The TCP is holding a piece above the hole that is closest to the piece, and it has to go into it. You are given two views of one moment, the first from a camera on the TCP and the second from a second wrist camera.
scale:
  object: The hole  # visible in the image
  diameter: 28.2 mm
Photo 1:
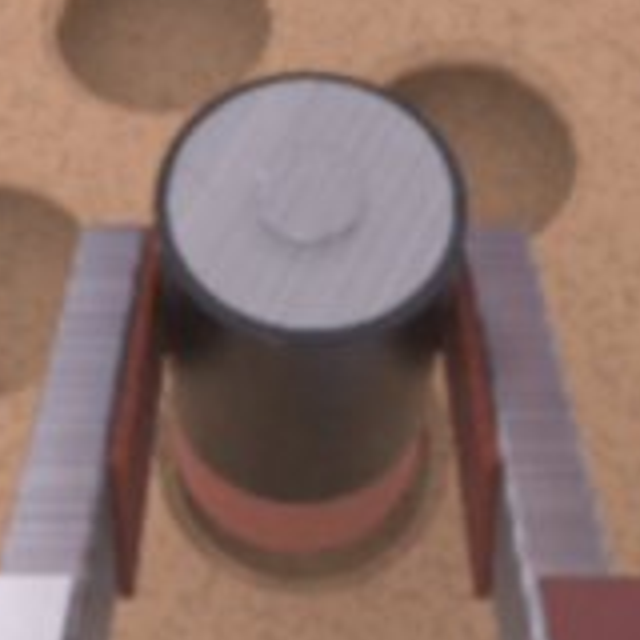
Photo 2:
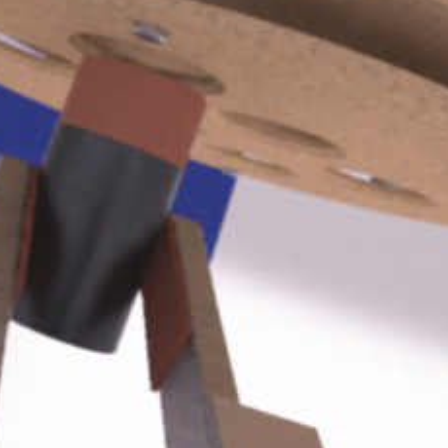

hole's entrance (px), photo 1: (303, 444)
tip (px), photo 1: (295, 431)
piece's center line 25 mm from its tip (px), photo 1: (302, 330)
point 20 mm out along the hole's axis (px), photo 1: (303, 371)
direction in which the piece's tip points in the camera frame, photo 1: [-0.03, 0.59, 0.81]
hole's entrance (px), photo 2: (145, 65)
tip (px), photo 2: (145, 79)
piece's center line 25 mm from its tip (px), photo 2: (99, 200)
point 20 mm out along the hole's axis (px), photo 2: (112, 163)
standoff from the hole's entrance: 2.5 mm
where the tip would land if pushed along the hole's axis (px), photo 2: (149, 67)
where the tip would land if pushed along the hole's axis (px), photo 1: (296, 440)

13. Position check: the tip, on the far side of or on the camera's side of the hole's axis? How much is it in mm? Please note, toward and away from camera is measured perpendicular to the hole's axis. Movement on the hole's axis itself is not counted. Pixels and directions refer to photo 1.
0.5 mm to the far side

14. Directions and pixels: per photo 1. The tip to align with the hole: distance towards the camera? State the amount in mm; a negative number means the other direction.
0.5

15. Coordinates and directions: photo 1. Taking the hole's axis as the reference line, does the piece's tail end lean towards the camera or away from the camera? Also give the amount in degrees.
1° away

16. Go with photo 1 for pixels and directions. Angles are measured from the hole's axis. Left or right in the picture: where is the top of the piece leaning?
Right
